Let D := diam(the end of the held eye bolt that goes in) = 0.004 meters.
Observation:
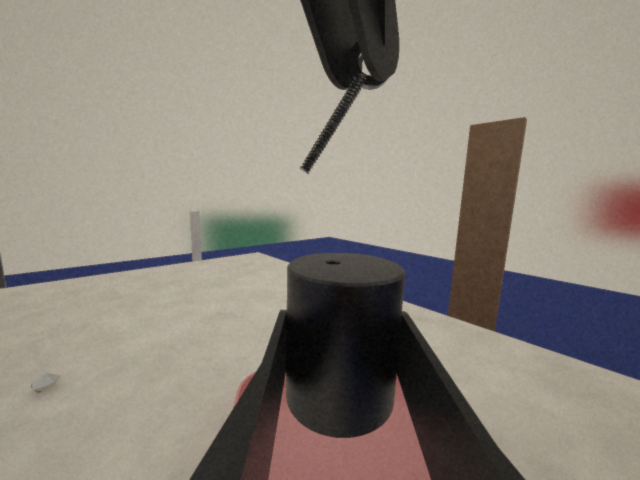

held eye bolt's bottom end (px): [303, 171]
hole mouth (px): [333, 262]
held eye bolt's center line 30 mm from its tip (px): [354, 89]
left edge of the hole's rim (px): [326, 262]
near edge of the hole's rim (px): [333, 264]
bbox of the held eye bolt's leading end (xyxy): [298, 168, 308, 174]
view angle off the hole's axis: 76°
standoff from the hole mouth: 29.0 mm
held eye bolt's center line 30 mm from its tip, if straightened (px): [305, 70]
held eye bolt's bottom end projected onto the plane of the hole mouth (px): [302, 258]
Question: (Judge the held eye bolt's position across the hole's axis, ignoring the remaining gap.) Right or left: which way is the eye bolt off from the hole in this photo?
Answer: It's off to the left.
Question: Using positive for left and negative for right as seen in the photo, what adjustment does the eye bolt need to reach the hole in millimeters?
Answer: -10.4 mm
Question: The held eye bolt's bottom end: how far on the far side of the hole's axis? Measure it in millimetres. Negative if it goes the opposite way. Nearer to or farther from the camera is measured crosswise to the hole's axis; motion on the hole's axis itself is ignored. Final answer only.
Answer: 5.1
